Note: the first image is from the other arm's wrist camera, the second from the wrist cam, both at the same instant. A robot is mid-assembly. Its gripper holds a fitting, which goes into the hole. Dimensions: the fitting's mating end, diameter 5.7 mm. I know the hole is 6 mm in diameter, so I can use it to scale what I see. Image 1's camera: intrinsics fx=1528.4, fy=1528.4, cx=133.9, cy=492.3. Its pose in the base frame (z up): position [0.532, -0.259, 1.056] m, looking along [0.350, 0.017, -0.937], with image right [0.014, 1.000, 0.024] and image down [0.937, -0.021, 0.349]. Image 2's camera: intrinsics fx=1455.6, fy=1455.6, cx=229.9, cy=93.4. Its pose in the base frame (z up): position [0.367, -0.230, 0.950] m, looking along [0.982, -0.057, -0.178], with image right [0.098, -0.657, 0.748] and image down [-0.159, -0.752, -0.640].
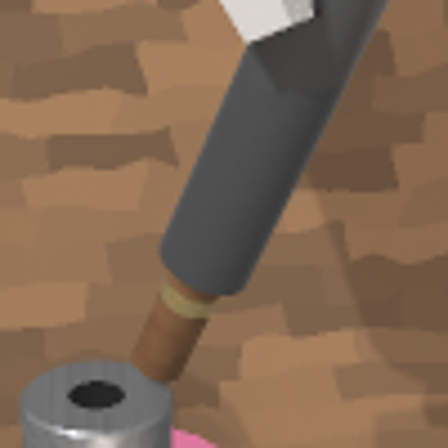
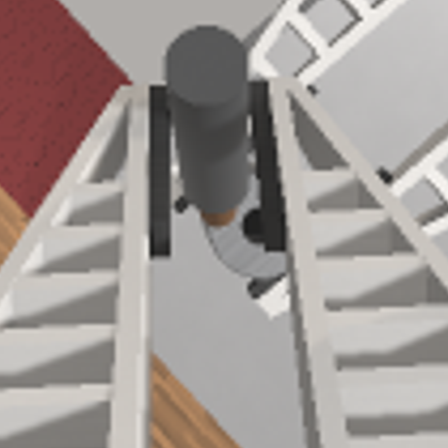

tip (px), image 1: (156, 364)
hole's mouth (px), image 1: (96, 395)
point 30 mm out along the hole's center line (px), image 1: (89, 116)
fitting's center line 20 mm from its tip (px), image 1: (226, 215)
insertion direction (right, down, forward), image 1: [0.01, 0.84, 0.54]
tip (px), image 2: (217, 209)
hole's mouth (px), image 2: (261, 226)
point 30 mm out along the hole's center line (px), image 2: (281, 251)
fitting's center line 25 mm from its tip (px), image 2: (213, 154)
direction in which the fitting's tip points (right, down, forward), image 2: [0.01, 0.36, 0.93]
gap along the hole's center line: 1.7 mm
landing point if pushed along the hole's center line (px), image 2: (217, 208)
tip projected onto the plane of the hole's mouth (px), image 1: (156, 379)
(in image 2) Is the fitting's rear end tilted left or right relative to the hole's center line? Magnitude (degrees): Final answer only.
4° left
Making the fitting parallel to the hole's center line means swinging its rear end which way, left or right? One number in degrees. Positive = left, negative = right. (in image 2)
-4
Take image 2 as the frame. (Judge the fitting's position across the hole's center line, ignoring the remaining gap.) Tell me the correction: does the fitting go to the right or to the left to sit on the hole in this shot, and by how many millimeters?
To the right, 6.6 millimeters
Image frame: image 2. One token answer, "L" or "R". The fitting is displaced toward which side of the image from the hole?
L
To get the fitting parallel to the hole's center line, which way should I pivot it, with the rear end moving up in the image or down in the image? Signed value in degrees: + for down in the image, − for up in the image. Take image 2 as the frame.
22
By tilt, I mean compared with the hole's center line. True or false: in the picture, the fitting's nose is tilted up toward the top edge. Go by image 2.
False
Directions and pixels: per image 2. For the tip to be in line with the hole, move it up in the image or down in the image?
down
